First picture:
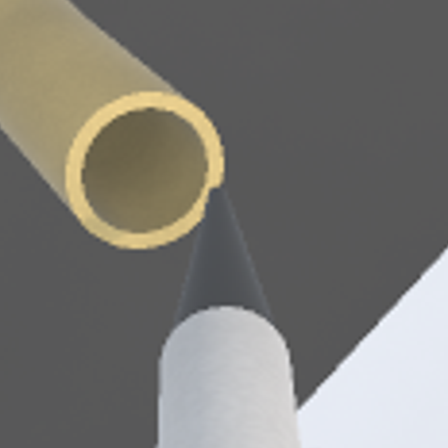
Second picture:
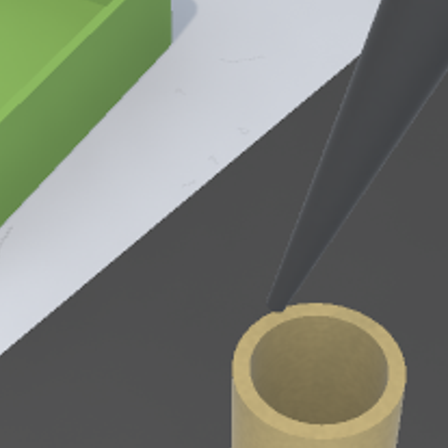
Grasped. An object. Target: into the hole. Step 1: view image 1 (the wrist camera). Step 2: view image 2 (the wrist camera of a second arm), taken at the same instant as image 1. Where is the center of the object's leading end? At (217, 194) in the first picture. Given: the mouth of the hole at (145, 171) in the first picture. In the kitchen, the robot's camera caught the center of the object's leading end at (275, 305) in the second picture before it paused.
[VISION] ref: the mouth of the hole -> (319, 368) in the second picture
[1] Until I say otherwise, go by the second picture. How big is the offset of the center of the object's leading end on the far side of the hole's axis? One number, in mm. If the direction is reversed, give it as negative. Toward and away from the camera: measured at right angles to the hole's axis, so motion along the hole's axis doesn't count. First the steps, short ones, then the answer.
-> The second picture: tip at (275, 305), hole at (319, 368)
The first picture: tip at (217, 194), hole at (145, 171)
Let g be the gap along the axis, d the offset away from the second picture's camera, and s the offset to the right in the second picture
s ≈ -4.4 mm
In the second picture it looks 5.3 mm out along the axis: 0.63 g + 0.77 d + 0.02 s = 5.3
In the first picture it looks -3.3 mm across the axis (down is positive): 0.8 d + 0.6 s = -3.3
Solving: g = 9.6 mm, d = -0.8 mm
Answer: -0.8
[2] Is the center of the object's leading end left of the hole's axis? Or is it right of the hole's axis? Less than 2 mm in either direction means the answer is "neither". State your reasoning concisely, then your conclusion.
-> Tip at (275, 305), hole at (319, 368)
Gap along the axis ≈ 9.5 mm
Pushed straight in, it lands at (272, 371)
Its miss has a component of 46.2 px left
Scale that way ≈ 10.53 px/mm
Offset = 46.2 / 10.53 = 4.4 mm
Answer: left
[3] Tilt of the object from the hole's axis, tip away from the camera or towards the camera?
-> towards
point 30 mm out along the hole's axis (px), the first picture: (243, 267)
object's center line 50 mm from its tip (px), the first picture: (226, 389)
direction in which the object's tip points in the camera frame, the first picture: [0.01, -0.27, 0.96]
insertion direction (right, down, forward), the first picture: [-0.29, -0.28, 0.92]
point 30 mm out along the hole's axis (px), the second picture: (338, 132)
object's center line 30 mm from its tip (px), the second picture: (405, 56)
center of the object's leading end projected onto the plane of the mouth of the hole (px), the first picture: (187, 167)
